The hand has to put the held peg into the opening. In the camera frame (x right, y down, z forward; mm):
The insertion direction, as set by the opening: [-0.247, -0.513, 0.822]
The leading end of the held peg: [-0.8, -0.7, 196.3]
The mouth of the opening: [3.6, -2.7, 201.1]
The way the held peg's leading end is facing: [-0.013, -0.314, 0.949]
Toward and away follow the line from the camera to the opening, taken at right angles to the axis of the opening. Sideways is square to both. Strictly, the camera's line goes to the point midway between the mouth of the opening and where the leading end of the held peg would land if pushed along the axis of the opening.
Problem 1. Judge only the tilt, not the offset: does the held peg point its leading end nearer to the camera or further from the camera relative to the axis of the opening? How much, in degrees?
Further, 18 degrees

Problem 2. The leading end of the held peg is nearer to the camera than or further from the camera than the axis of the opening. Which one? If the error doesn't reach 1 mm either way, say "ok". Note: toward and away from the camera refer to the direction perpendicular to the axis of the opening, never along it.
Nearer

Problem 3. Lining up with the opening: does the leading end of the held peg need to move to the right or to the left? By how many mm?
Right, 4.8 mm

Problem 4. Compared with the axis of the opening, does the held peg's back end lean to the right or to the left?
Left
